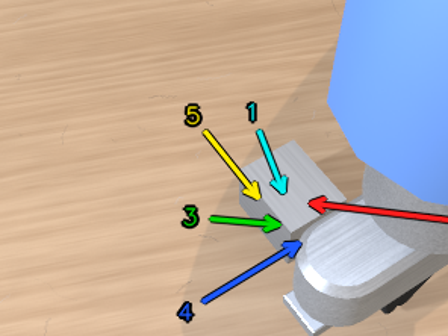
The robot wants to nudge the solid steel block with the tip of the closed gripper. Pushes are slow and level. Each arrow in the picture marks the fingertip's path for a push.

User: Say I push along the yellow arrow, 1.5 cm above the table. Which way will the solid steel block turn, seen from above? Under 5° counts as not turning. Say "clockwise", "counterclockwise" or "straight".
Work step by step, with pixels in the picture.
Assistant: The push goes from (205, 132) to (257, 196).
In the picture, it goes mostly down.
The center of mass is at (290, 201).
The push's line passes left of the center of mass.
Pushing down, left of the center of mass, turns it counterclockwise.
Answer: counterclockwise
